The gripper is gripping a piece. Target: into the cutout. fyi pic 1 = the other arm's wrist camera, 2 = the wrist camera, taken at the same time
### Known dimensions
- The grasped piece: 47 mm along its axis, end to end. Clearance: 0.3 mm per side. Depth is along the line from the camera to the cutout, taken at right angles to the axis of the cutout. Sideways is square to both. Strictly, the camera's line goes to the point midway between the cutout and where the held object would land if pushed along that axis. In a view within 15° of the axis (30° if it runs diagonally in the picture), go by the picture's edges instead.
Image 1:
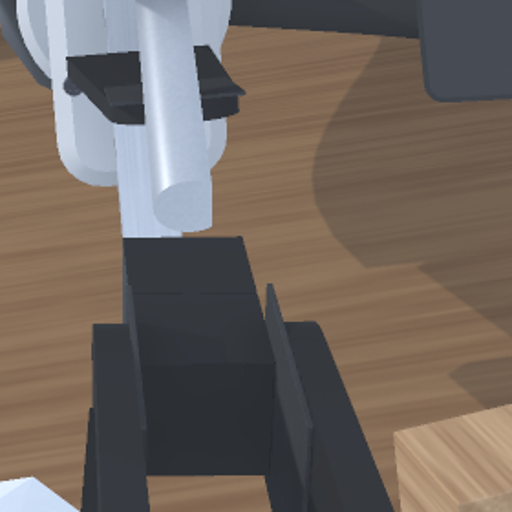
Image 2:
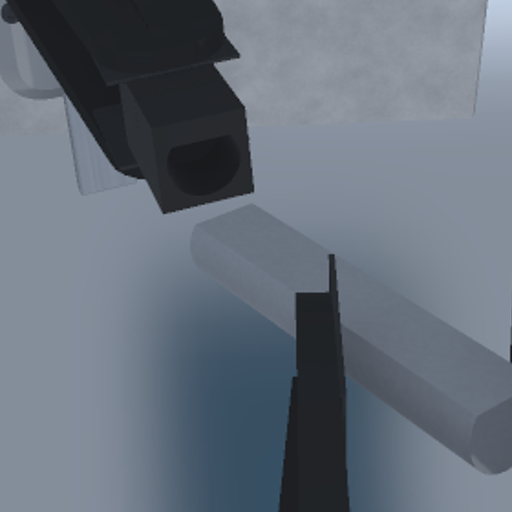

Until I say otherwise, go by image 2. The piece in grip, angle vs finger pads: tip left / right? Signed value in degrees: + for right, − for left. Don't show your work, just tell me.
-36.4

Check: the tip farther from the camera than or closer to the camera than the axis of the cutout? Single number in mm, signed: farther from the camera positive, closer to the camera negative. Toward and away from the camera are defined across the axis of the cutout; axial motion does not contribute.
-5.0

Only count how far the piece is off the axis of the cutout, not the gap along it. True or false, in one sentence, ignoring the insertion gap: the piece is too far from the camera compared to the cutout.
False, it is not too far from the camera.

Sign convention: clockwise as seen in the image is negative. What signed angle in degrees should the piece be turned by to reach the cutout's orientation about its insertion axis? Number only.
3.7

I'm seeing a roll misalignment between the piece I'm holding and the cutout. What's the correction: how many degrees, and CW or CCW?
3.7° CCW

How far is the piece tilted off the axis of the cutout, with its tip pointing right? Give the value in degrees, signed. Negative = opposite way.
-17.4
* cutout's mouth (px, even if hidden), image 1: [181, 288]
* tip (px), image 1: [190, 207]
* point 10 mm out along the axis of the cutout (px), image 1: [173, 243]
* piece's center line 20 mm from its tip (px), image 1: [178, 105]
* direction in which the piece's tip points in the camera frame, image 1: [0.00, 0.63, -0.78]
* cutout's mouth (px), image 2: [204, 161]
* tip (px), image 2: [225, 235]
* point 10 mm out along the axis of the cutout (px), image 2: [223, 193]
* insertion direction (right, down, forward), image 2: [-0.30, -0.31, 0.90]
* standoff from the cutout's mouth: 26.6 mm
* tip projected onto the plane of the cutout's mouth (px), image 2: [172, 143]
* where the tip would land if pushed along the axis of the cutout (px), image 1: [213, 318]

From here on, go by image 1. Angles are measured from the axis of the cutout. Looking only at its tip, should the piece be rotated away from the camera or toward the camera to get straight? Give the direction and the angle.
Toward the camera, 18.2°

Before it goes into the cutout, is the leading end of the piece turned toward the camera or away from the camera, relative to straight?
away

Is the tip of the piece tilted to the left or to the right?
The tip is tilted to the left.
